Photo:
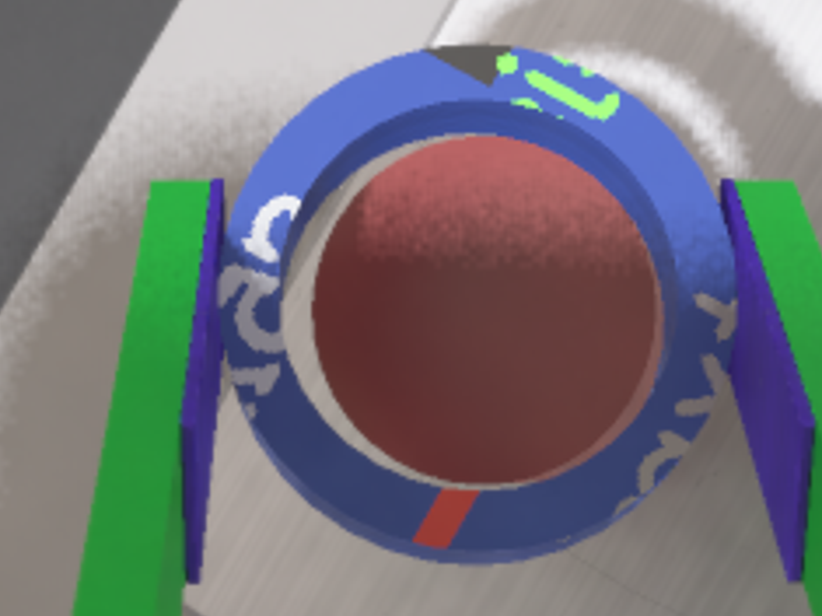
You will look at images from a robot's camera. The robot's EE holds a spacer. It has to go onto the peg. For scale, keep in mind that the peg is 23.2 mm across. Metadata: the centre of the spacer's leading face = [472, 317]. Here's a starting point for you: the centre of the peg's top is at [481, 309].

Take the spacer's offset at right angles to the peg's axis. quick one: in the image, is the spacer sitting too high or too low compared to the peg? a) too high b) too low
b

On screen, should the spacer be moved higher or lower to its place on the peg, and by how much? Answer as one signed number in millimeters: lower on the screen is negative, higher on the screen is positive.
+1.1 mm

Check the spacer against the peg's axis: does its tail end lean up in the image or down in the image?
up

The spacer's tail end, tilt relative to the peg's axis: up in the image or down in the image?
up

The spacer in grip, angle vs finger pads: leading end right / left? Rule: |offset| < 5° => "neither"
neither
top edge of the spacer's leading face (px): [469, 80]
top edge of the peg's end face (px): [480, 136]
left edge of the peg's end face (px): [311, 311]
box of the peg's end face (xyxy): [312, 137, 654, 483]
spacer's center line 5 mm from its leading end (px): [476, 300]
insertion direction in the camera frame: [0.22, 0.08, 0.97]
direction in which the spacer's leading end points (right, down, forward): [0.00, 0.24, 0.97]
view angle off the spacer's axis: 12°

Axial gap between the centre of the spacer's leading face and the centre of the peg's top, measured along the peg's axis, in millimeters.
Hard to tell from nearly end-on: probably 5 to 23 mm. A look from the side would settle it.
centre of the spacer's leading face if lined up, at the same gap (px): [451, 300]
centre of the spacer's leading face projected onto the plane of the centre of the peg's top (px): [500, 325]
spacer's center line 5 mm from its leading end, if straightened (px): [457, 313]
